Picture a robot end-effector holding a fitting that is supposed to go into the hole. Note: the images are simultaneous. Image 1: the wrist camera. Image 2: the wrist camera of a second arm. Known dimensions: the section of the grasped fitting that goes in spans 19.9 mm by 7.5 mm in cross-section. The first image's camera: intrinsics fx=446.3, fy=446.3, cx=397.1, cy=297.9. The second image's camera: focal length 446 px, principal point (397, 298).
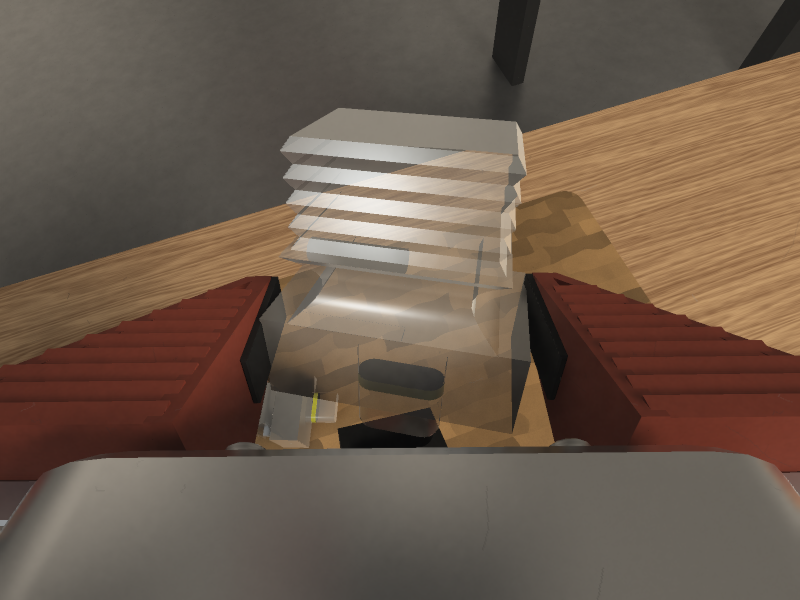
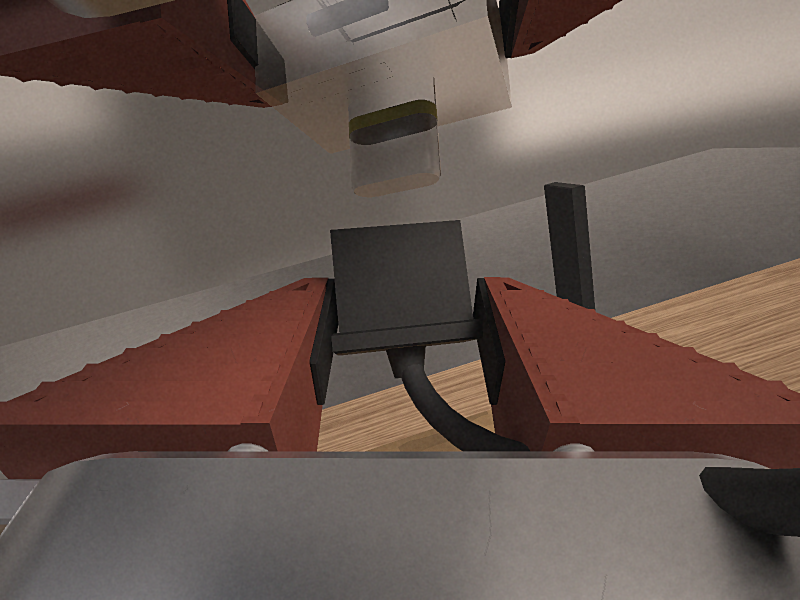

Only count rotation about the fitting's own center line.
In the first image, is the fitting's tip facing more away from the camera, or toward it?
Away

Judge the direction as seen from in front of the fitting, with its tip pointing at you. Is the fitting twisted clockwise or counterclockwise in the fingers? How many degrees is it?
12.0° counterclockwise
